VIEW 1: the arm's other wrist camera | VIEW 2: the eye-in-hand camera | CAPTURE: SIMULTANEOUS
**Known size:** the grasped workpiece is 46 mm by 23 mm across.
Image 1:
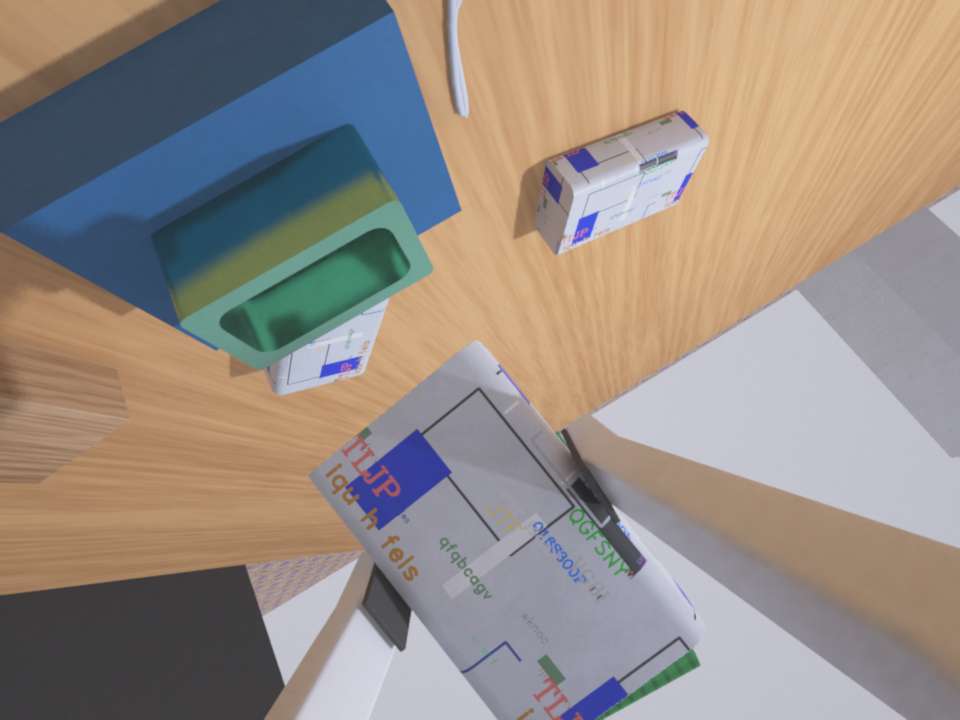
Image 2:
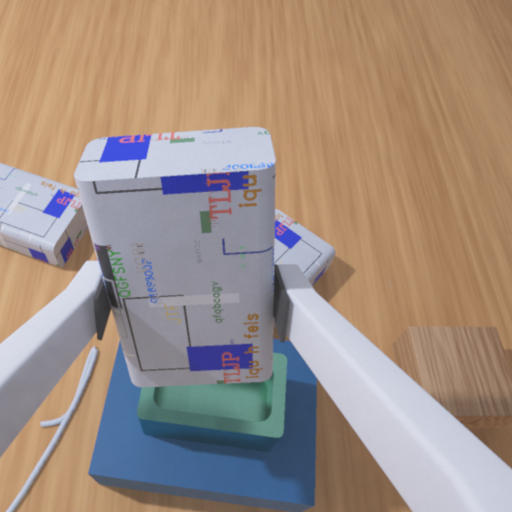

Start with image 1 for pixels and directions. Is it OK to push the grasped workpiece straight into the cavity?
No. Swing the grasped workpiece's rear end 12.1 deg left and 17.0 deg to the near side, pivoting on its tip. Roll it 7.5 deg clockwise, as seen from its rear end. Shift the grasped workpiece 0.005 m left and 0.005 m to the far side. Then guide it straight in.
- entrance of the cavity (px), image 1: x=321, y=294
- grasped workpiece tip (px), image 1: x=399, y=405
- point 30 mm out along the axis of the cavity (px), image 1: x=366, y=389
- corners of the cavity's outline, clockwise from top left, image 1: x=209, y=321, x=385, y=221, x=415, y=271, x=266, y=356
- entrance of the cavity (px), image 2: x=214, y=385
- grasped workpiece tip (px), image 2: x=201, y=357
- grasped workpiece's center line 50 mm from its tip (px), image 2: x=186, y=234
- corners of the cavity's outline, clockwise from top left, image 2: x=161, y=349, x=274, y=364, x=270, y=423, x=150, y=407
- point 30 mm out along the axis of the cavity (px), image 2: x=218, y=358
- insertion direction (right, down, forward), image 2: [-0.04, 0.50, 0.87]
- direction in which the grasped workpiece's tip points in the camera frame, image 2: [0.07, 0.76, 0.65]
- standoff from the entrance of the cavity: 0.039 m
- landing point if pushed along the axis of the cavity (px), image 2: x=199, y=392
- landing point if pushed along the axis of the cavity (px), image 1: x=334, y=275
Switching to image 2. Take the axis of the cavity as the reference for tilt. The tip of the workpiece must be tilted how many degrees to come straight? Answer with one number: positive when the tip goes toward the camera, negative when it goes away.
-19.0°
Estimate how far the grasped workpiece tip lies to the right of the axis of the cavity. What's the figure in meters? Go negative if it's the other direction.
-0.006
